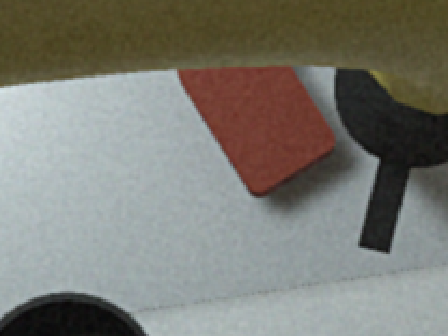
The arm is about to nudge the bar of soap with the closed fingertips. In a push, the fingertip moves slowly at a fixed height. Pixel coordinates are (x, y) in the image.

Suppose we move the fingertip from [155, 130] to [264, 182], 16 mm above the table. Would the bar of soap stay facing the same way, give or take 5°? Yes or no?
No
